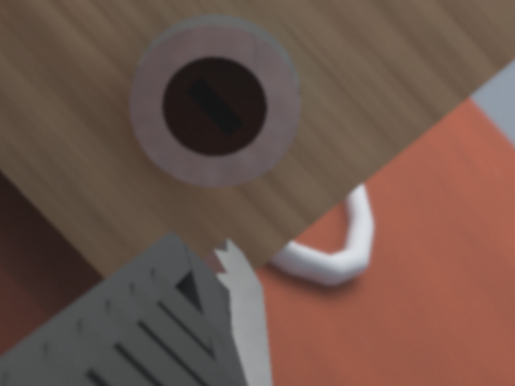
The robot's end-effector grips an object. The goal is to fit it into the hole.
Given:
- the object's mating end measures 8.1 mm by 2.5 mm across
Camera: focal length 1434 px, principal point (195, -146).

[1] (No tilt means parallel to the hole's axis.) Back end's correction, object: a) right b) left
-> b
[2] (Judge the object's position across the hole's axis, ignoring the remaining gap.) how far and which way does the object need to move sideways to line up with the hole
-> 3 mm left
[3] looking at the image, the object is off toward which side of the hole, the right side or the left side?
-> the right side
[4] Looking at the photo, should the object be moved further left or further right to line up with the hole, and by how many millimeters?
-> Further left, 3 mm
